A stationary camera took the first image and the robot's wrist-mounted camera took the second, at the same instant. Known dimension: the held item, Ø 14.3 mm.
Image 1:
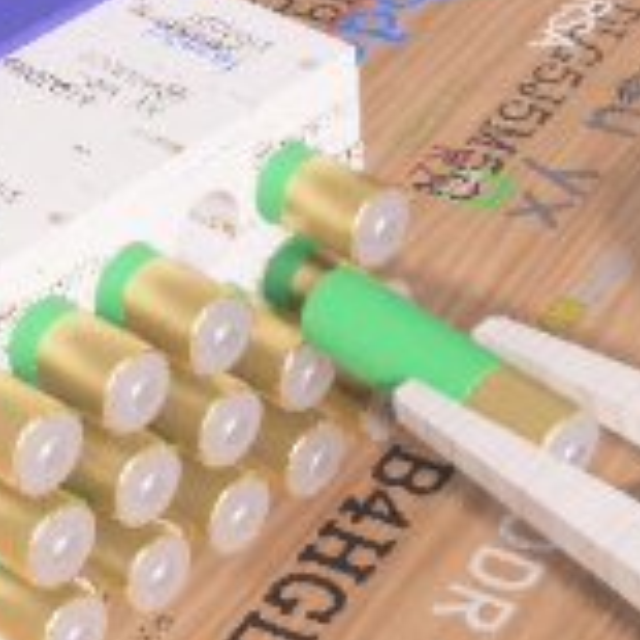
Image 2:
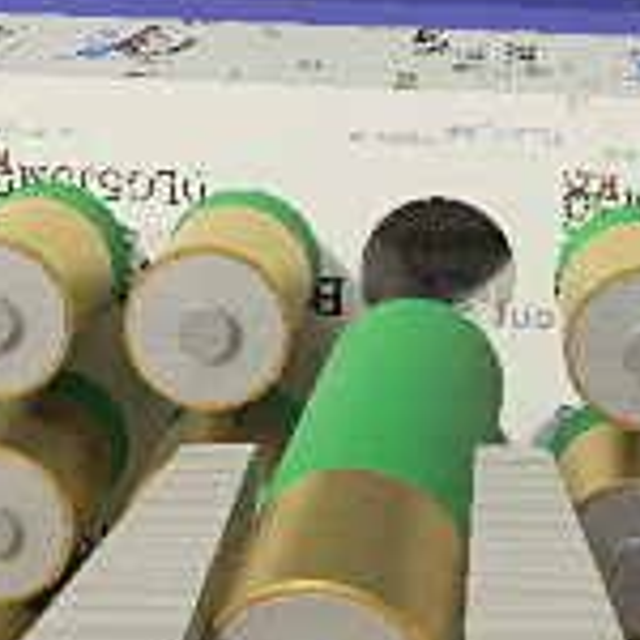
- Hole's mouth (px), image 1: (208, 232)
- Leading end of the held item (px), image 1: (331, 306)
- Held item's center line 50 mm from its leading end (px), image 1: (569, 454)
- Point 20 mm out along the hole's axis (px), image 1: (296, 276)
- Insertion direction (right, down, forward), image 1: [-0.70, -0.36, 0.62]
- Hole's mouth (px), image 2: (437, 273)
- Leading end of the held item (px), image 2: (415, 382)
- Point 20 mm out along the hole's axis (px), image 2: (428, 333)
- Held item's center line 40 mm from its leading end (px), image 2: (342, 619)
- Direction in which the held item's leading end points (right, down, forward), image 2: [0.12, -0.21, 0.97]
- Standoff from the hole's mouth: 28.1 mm
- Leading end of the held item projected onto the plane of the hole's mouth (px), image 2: (430, 290)
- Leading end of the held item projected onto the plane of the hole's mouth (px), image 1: (206, 242)

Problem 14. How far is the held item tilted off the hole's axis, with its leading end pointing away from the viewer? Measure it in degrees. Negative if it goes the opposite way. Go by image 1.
0

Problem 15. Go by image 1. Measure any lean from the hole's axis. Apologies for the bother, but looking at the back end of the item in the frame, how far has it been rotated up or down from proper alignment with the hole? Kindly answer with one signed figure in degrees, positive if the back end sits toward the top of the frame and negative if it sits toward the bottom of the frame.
-4°

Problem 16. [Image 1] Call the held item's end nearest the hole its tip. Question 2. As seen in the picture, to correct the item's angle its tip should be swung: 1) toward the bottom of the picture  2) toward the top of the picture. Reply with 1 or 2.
1

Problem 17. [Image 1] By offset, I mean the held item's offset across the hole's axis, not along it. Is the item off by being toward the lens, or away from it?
Away from the lens, 0.8 mm.

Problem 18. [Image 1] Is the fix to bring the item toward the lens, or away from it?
Toward the lens, 0.8 mm.

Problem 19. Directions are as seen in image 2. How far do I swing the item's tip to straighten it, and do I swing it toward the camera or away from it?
3°, away from the camera

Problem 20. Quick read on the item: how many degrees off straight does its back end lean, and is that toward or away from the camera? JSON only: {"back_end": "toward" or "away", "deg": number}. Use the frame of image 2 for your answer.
{"back_end": "away", "deg": 3}

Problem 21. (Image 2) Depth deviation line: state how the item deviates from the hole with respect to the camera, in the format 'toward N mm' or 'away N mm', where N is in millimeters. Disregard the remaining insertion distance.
away 1.8 mm

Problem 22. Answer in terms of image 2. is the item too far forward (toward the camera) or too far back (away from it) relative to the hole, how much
too far back, 1.8 mm
